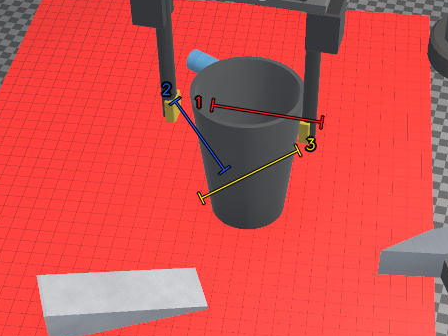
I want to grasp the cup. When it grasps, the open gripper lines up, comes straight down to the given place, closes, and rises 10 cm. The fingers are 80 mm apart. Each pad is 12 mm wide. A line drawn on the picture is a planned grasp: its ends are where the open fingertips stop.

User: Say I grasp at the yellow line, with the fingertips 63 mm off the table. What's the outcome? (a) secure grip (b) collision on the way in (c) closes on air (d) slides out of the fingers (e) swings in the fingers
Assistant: b
